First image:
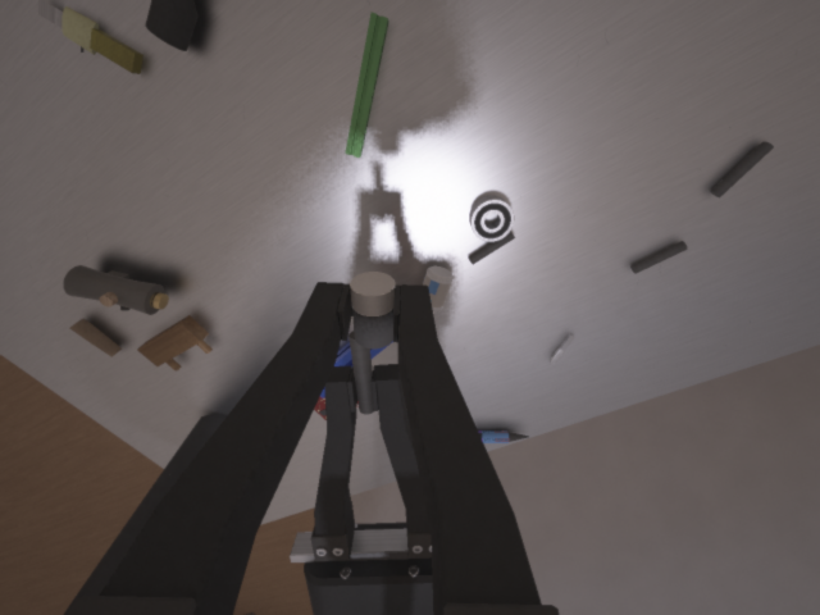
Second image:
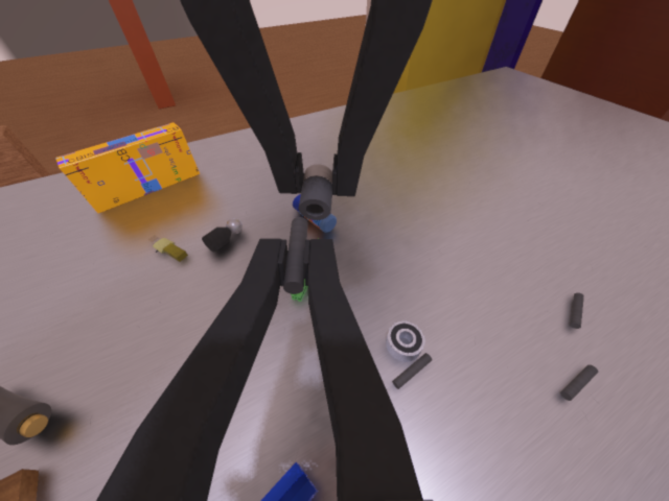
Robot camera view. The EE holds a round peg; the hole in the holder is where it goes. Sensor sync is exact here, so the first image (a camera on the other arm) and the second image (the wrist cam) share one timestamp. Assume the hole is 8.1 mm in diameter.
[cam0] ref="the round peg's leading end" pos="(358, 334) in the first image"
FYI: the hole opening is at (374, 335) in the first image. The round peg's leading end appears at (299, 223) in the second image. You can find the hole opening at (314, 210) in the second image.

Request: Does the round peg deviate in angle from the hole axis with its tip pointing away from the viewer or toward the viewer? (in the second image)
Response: away
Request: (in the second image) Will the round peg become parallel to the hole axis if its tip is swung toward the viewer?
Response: yes
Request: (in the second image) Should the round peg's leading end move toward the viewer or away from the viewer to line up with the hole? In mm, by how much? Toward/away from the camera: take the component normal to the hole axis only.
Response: 6.3 mm toward
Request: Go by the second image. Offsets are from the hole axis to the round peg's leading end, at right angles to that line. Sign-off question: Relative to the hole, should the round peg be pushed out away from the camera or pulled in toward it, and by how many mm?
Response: In toward the camera, 6.3 mm
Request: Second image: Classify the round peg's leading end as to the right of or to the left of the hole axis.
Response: left
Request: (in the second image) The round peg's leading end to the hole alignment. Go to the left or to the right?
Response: right
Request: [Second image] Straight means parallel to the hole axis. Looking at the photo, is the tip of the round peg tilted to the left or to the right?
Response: To the left.
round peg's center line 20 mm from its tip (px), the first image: (363, 374)
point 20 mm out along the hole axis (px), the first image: (376, 371)
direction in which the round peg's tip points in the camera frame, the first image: [-0.04, -0.90, -0.44]
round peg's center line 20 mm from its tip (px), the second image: (296, 253)
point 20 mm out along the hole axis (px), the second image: (310, 244)
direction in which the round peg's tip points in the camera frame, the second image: [-0.03, -0.71, 0.71]
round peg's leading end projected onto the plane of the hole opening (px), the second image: (300, 216)
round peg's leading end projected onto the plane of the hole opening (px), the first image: (357, 326)
